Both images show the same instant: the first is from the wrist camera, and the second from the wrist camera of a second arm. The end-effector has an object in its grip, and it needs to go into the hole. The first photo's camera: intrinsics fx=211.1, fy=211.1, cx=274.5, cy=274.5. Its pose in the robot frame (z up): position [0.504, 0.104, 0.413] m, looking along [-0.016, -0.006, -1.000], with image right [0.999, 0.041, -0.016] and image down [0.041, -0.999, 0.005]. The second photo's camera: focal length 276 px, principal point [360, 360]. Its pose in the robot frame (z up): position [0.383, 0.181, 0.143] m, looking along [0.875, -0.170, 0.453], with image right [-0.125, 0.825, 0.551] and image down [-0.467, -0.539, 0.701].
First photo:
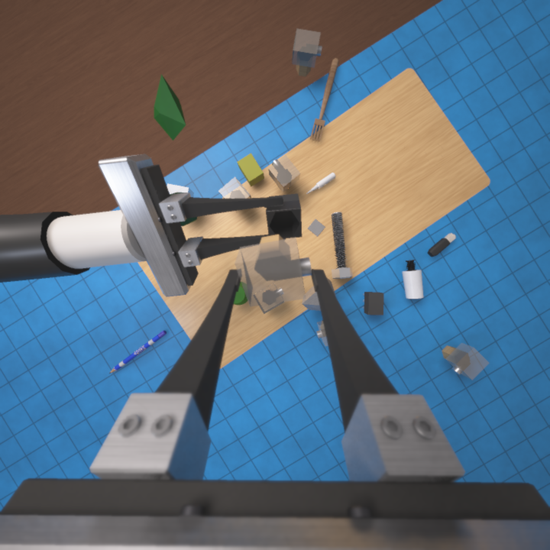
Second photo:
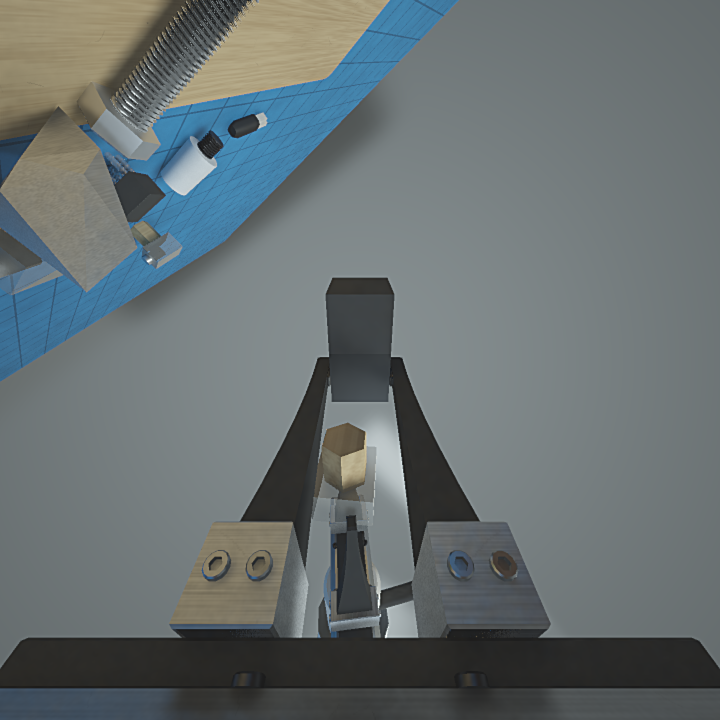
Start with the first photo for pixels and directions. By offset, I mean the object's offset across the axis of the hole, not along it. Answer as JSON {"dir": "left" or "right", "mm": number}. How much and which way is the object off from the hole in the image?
{"dir": "left", "mm": 9}
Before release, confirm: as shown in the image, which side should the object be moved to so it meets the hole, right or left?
Right
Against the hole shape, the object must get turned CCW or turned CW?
CW
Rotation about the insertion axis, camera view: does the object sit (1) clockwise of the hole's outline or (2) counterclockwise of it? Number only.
2
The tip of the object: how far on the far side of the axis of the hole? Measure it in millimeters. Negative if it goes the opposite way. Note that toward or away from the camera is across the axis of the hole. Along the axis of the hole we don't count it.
10
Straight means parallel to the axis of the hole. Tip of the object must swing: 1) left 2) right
2
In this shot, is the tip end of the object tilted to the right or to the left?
It's tilted to the left.
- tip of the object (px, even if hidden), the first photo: [273, 248]
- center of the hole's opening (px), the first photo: [284, 224]
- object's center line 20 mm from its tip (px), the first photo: [272, 260]
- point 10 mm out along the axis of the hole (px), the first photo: [284, 228]
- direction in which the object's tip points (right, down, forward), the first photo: [0.01, -0.56, 0.83]
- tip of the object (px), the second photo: [344, 438]
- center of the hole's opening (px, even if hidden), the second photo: [359, 385]
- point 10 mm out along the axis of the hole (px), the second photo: [359, 400]
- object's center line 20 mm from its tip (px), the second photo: [345, 463]
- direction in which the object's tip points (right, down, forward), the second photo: [0.00, -0.87, -0.50]
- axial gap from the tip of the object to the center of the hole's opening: 29 mm
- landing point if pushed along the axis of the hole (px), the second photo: [343, 395]
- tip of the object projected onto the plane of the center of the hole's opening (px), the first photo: [274, 234]
